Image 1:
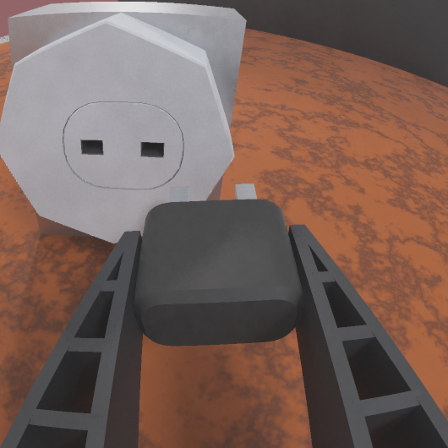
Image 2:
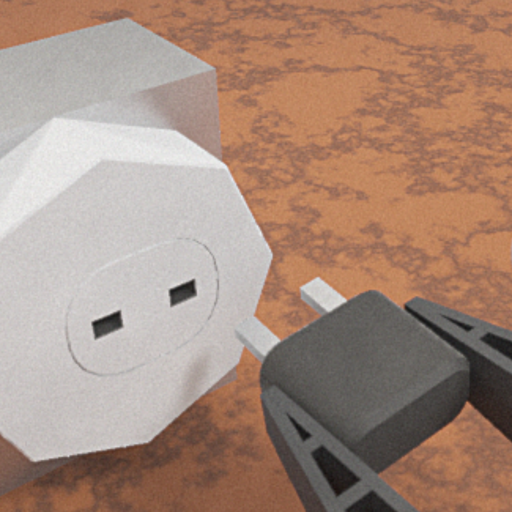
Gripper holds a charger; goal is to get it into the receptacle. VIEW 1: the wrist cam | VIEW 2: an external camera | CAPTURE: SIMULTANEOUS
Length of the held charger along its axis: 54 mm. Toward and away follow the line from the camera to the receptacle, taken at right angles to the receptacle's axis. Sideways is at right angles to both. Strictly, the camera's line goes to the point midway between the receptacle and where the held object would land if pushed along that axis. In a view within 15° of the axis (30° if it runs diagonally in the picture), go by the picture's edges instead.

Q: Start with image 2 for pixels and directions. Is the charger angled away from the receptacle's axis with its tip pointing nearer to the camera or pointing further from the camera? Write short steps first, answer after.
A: Tip at [276, 305]
50 mm back along its center line: [401, 416]
If it were straight, that would be at [401, 408]
The difference has a component of 4.8 px further from the camera
At about 2.17 px/mm, that's 4.8 / 2.17 = 2.2 mm
Its rear end leans asin(2.2 / 50) = 3° that way, so its tip points nearer to the camera
Final answer: Nearer
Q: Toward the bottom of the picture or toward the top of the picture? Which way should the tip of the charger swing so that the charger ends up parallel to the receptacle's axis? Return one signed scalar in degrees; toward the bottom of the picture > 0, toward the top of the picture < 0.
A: +2
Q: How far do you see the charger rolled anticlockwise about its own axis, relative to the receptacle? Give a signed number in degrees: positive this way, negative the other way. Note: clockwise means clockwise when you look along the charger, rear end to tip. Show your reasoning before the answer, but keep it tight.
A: Across its tip, its midline runs from [233, 331] to [317, 281]
Matched to the receptacle, that would run from [233, 325] to [317, 286]
So it's rolled about 8° anticlockwise
Final answer: +8
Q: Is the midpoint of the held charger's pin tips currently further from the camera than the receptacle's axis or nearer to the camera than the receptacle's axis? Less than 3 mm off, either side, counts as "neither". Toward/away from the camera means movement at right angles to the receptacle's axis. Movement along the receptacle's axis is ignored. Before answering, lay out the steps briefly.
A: Image 2: tip at [276, 305], receptacle at [146, 308]
Image 1: tip at [212, 188], receptacle at [121, 148]
Let g be the gap along the axis, d the offset away from image 2's camera, and s the offset downward in image 2
s ≈ -23.4 mm
In image 2 it looks 24.1 mm out along the axis: 0.69 g + 0.73 d + 0.05 s = 24.1
In image 1 it looks 33.3 mm across the axis (right is positive): 0.79 d - 0.61 s = 33.3
Solving: g = 11.1 mm, d = 24.1 mm
Final answer: Further
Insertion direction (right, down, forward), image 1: [-0.04, -0.66, 0.75]
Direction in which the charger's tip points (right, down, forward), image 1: [-0.03, -0.70, 0.72]
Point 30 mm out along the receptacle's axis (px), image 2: [209, 370]
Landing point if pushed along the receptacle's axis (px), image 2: [251, 285]
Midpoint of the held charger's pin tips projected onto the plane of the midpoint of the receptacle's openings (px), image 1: [210, 171]
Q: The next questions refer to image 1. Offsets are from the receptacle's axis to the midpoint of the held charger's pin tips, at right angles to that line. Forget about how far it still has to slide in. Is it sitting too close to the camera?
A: No
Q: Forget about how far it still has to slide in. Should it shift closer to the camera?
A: Yes
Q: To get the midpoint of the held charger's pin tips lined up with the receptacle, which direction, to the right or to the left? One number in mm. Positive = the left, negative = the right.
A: +33.1
